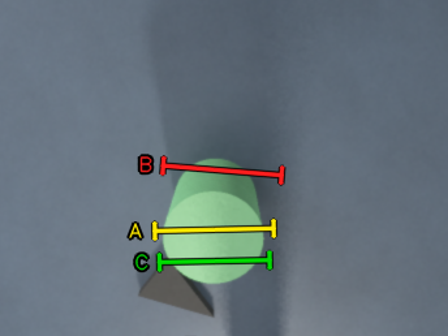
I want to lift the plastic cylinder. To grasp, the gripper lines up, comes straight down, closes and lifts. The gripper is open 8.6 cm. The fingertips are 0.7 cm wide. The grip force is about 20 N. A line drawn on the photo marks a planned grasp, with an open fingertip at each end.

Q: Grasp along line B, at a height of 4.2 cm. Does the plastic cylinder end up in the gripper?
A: No.
